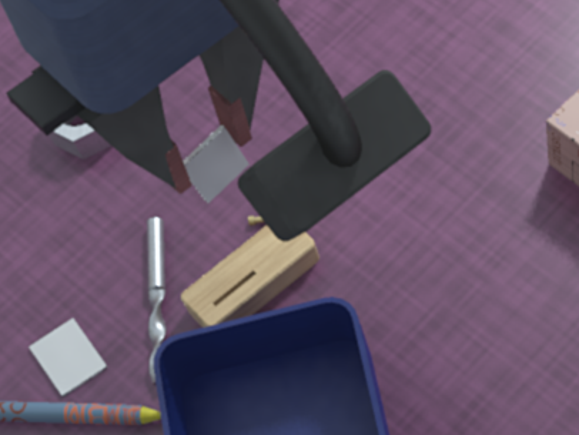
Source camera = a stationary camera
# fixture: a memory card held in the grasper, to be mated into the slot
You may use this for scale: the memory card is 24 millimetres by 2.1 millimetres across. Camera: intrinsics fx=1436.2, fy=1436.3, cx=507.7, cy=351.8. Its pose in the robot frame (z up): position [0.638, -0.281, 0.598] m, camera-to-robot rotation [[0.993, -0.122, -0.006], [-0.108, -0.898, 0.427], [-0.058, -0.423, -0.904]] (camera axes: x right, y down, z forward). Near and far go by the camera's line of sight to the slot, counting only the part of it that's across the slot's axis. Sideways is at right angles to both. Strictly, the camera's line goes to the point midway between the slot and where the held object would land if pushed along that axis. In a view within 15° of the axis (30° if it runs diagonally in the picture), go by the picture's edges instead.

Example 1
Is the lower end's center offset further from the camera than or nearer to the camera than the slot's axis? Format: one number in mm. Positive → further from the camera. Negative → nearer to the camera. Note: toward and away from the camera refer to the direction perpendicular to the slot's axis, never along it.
+5

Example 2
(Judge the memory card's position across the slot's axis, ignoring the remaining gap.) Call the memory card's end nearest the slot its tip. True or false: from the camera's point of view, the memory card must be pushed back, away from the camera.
False

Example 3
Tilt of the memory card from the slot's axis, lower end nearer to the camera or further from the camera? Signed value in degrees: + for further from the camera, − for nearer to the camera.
+2

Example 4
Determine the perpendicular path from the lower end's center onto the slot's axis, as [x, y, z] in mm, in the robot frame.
[-14.1, -10.3, 0.0]

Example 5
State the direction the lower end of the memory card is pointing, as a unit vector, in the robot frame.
[0.10, 0.07, -0.99]

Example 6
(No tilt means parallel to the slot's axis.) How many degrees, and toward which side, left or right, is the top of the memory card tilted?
7 degrees, left

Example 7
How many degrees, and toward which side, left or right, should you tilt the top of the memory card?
7 degrees, right

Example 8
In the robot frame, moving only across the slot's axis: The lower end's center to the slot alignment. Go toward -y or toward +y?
-y
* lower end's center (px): (227, 182)
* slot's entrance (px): (234, 288)
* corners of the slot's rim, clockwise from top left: (212, 302), (253, 269), (256, 273), (215, 306)
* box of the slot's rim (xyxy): [212, 269, 256, 306]
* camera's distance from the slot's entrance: 68.0 cm
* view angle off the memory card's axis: 33 degrees
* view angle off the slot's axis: 31 degrees
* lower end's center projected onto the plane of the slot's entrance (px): (263, 265)
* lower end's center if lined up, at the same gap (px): (194, 207)
